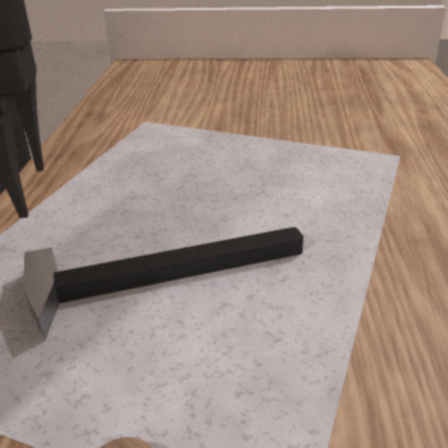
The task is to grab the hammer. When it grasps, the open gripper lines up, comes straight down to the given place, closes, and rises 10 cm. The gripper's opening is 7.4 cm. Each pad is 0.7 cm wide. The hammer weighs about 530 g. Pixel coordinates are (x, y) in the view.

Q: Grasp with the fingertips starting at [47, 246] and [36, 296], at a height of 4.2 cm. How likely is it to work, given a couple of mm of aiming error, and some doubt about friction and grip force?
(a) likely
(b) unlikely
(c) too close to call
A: b
